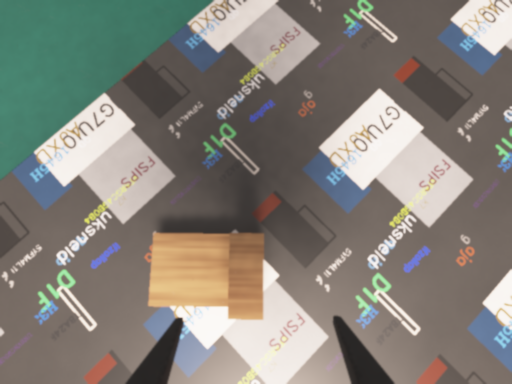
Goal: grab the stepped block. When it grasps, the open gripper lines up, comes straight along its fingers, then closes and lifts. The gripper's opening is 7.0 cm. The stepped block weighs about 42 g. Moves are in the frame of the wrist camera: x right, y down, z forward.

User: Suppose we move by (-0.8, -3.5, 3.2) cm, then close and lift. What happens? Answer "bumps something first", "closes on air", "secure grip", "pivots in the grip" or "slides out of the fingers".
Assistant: secure grip

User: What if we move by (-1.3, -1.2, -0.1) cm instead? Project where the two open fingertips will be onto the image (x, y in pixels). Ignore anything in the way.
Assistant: (156, 295) and (306, 294)
